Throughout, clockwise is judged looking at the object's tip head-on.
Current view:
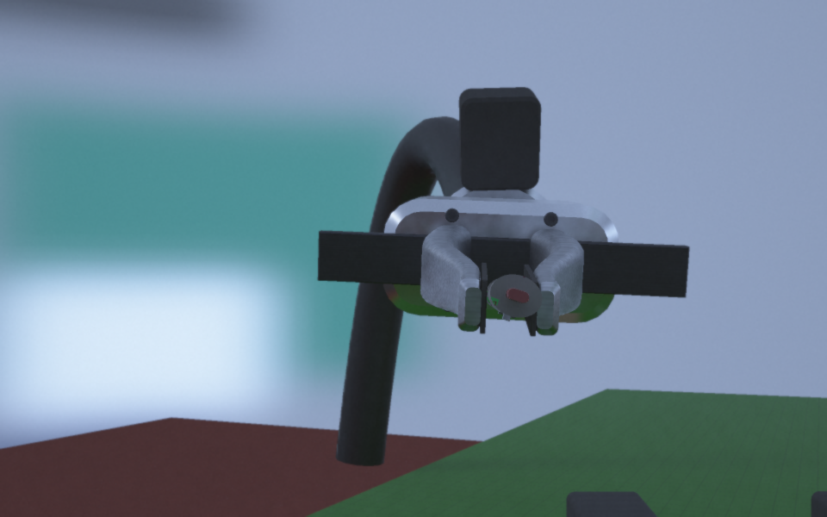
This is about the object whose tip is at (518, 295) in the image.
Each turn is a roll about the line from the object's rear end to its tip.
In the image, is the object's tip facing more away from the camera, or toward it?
toward
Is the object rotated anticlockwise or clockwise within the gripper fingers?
clockwise
